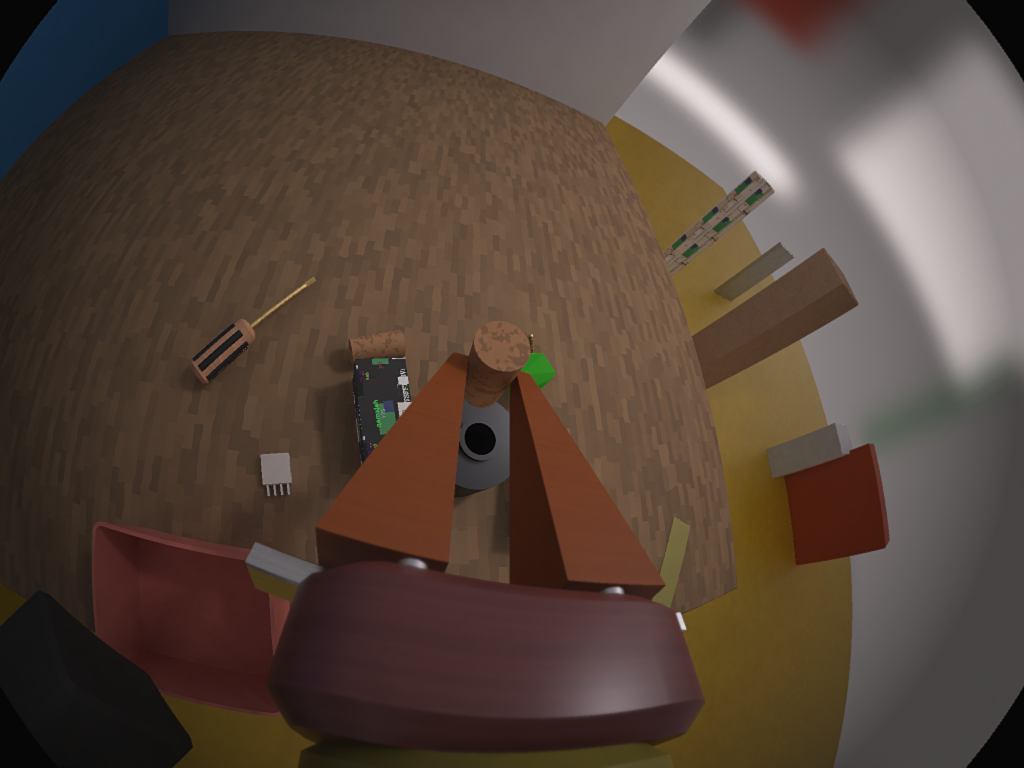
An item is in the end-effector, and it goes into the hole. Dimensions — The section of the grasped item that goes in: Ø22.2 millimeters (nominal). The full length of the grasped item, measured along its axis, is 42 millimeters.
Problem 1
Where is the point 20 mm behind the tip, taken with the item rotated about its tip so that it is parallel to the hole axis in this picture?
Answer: [496, 372]

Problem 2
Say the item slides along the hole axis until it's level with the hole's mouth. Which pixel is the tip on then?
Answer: [444, 426]

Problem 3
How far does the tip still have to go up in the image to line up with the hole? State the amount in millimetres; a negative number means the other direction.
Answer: -5.0

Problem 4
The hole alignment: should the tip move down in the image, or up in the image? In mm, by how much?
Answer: 5.0 mm down

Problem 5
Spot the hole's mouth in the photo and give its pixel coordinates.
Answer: [480, 438]

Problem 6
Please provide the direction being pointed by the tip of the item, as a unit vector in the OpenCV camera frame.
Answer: [-0.29, 0.42, 0.86]

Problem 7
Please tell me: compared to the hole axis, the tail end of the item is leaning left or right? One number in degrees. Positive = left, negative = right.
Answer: 9

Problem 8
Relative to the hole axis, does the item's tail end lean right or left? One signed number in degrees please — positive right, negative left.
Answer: -9

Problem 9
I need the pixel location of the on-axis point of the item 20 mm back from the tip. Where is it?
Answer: [489, 370]

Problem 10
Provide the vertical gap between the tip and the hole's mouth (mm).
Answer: 65.6

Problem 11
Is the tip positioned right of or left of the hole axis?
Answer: Left

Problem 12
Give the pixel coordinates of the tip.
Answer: [480, 388]

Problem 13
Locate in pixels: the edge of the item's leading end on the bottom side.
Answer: [479, 407]

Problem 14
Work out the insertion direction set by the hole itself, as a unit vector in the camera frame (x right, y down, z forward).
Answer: [-0.43, 0.38, 0.82]

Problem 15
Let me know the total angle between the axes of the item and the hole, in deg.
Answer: 9
